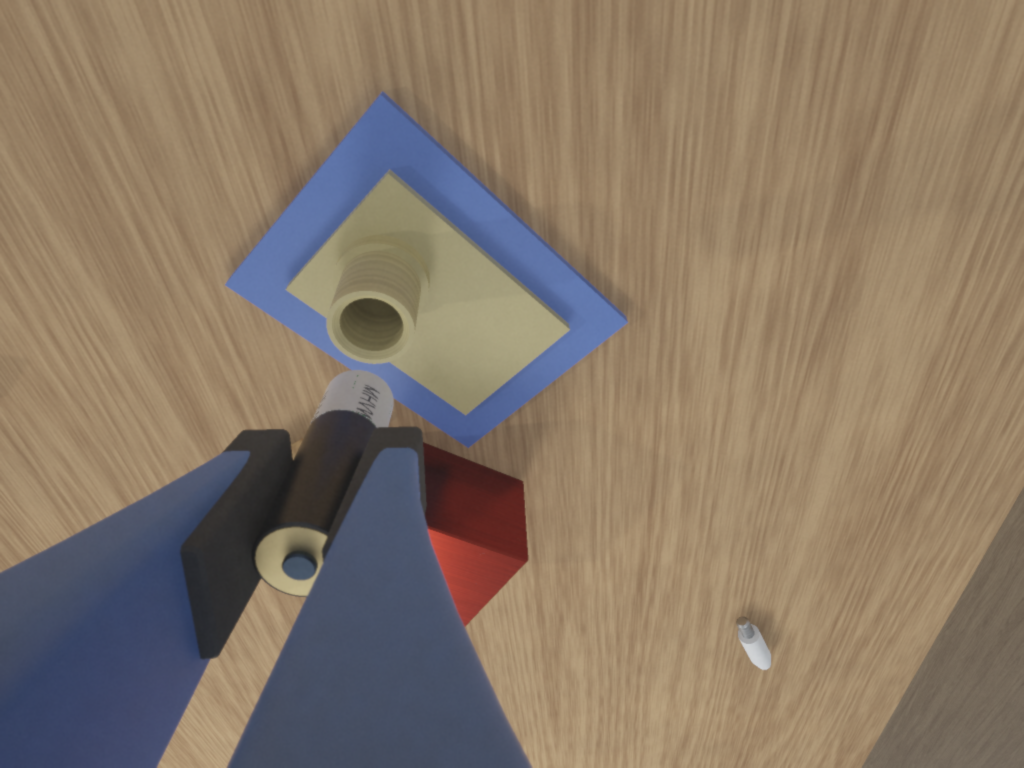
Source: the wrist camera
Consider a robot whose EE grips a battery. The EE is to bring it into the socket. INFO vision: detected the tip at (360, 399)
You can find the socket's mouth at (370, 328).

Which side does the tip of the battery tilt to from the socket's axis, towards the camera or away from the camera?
Away
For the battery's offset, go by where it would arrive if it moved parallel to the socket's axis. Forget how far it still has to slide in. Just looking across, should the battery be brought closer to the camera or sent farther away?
closer
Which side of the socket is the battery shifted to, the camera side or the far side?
The far side, 4 mm.
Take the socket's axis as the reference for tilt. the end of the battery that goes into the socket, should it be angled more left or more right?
left
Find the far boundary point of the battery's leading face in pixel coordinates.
(353, 427)
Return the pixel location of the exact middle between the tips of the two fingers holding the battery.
(335, 470)
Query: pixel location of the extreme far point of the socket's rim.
(365, 353)
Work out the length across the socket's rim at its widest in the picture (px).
65 px
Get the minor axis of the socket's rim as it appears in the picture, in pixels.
52 px
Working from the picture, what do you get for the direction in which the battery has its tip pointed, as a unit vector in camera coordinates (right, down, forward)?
[-0.03, -0.45, 0.89]
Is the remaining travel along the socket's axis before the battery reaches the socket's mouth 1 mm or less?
No
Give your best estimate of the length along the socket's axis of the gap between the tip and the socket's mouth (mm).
21 mm
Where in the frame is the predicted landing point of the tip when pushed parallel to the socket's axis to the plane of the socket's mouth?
(372, 343)
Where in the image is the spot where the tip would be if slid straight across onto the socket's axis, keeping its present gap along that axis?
(357, 384)
